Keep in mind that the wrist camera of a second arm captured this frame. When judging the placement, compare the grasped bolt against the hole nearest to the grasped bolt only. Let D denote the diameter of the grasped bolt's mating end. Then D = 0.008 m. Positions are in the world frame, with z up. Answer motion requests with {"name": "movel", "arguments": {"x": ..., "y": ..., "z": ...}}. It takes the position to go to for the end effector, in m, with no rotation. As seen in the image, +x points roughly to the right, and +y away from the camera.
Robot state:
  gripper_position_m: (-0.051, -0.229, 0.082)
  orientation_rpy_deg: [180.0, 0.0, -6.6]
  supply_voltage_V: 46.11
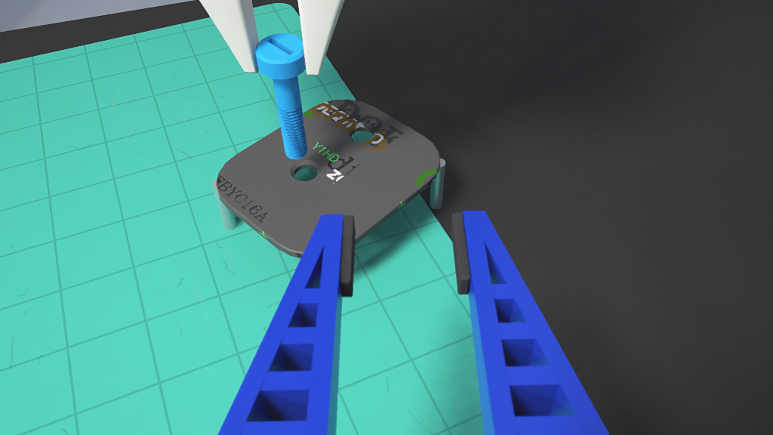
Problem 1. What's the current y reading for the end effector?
-0.229

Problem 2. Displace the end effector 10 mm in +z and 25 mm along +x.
{"name": "movel", "arguments": {"x": -0.026, "y": -0.229, "z": 0.092}}

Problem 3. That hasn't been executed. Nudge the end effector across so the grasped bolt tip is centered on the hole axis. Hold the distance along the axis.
{"name": "movel", "arguments": {"x": -0.049, "y": -0.226, "z": 0.082}}

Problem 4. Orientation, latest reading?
[180.0, 0.0, -6.6]
